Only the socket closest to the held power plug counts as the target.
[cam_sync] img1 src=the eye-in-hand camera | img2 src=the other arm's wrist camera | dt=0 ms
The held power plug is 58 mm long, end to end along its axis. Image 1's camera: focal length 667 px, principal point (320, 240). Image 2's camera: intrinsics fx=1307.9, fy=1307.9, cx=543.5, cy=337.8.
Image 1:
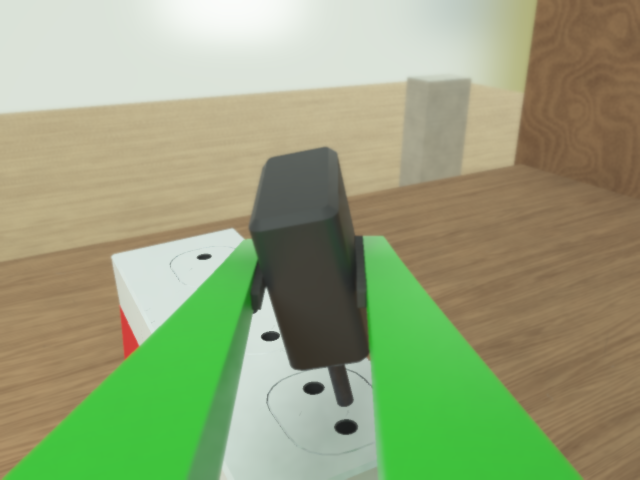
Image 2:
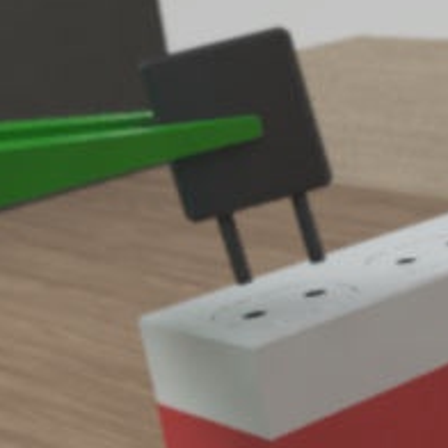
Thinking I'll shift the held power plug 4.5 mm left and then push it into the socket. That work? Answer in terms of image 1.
Not yet. Tilt the held power plug's rear end 10° right and 5° away from the camera, pivoting on its tip. Turn it 28° counterclockwise, as seen from its rear end. Then make that move, and push it straight in.
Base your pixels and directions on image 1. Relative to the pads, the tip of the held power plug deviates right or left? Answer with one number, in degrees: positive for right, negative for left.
10
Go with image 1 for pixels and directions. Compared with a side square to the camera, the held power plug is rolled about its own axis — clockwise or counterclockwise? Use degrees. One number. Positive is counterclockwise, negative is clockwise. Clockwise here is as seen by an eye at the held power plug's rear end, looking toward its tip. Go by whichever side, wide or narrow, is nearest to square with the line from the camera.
-9
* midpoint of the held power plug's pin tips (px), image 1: (345, 377)
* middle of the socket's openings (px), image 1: (329, 406)
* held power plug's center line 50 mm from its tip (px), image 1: (303, 212)
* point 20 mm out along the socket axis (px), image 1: (326, 343)
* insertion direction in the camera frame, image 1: [0.04, 0.91, 0.40]
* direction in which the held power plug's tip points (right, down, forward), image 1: [0.21, 0.86, 0.47]
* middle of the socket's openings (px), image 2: (285, 303)
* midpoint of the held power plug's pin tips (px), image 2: (282, 273)
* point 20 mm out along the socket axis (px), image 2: (270, 228)
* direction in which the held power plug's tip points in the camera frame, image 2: [0.26, 0.95, 0.17]
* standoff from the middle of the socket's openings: 9.1 mm
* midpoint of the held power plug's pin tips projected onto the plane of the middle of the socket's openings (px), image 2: (289, 307)
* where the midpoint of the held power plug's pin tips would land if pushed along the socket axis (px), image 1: (345, 405)
